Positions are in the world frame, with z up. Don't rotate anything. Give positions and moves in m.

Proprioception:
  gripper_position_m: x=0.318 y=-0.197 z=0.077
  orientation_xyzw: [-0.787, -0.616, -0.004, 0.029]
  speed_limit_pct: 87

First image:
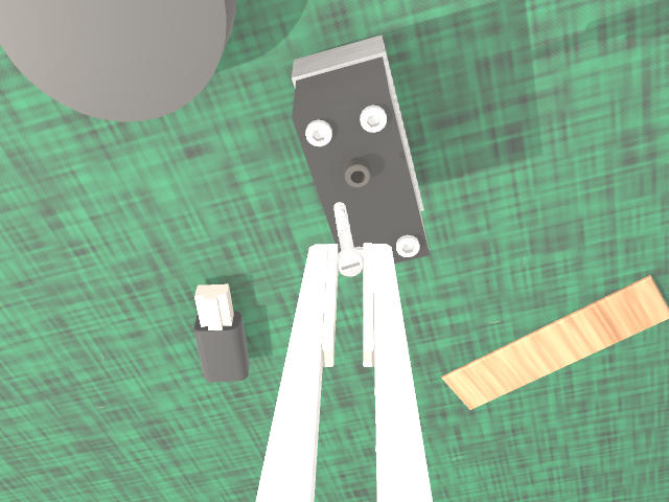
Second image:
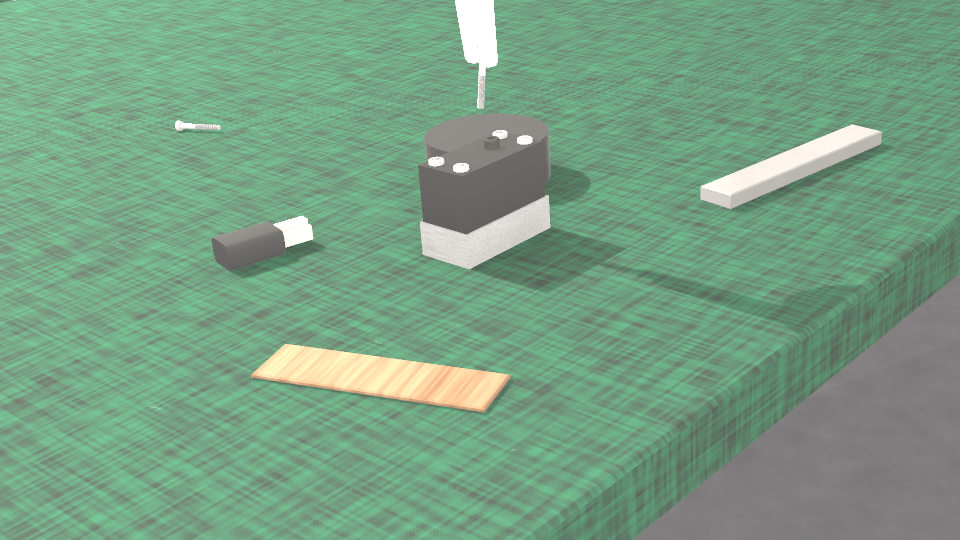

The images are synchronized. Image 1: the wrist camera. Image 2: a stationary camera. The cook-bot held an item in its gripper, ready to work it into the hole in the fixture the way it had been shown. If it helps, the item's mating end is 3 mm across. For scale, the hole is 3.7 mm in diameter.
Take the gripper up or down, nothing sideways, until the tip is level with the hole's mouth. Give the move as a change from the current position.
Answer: x=0.000 y=0.000 z=-0.013
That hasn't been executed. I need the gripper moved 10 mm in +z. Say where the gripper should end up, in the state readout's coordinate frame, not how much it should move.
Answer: x=0.318 y=-0.197 z=0.087
